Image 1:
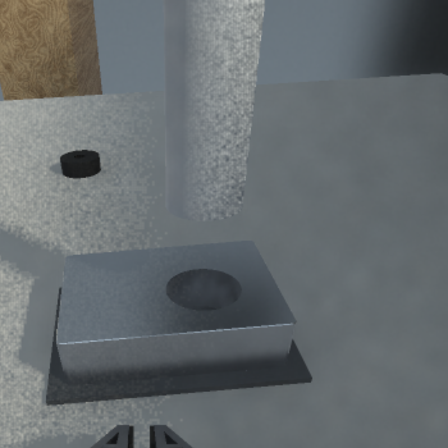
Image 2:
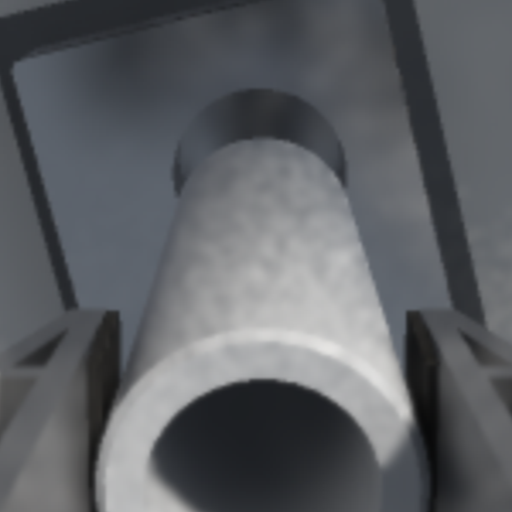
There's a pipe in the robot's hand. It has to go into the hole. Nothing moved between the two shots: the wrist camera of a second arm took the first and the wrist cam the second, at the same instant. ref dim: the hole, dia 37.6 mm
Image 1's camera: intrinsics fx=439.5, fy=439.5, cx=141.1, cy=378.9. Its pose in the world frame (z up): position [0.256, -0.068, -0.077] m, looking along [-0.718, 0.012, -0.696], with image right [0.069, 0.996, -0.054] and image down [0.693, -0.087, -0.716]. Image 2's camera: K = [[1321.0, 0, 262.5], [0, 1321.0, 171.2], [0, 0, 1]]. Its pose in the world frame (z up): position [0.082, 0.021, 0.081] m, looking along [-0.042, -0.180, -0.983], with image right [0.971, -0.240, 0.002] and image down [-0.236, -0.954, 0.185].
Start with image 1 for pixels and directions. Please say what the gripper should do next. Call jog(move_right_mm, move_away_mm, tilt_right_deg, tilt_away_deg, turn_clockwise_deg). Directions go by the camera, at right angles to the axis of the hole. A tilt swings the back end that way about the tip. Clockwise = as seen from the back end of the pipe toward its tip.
jog(1.6, 0.5, 0, 0, 0)

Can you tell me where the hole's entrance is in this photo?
(203, 288)

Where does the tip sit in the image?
(203, 204)

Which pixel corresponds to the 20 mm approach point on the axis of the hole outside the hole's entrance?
(205, 251)

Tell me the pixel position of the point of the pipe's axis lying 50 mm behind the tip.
(210, 63)

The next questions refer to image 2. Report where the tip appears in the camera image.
(262, 226)

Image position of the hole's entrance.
(259, 174)

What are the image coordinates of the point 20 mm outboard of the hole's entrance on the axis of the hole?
(259, 193)

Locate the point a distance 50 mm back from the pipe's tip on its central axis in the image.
(262, 301)

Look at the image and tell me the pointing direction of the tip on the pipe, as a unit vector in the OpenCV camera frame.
[0.00, -0.18, 0.98]

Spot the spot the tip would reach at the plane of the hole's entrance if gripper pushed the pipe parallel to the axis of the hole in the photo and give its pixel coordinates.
(262, 181)

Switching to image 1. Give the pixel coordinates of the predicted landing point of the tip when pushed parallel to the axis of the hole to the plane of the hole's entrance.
(200, 288)

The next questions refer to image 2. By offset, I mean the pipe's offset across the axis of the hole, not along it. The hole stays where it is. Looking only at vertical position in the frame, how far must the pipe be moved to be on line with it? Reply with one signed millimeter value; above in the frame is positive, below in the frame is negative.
+1.5 mm
